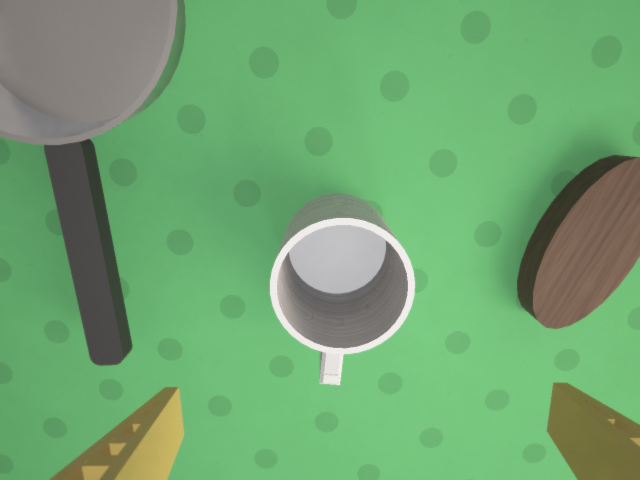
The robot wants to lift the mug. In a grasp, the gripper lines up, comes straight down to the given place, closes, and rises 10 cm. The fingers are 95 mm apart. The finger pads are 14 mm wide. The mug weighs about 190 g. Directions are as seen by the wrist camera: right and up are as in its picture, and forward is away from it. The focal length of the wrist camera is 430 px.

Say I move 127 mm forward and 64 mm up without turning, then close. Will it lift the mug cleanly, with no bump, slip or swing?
No.

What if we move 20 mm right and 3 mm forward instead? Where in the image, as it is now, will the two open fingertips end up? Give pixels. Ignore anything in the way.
[260, 407] and [620, 403]

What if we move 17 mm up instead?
[181, 343] and [549, 339]
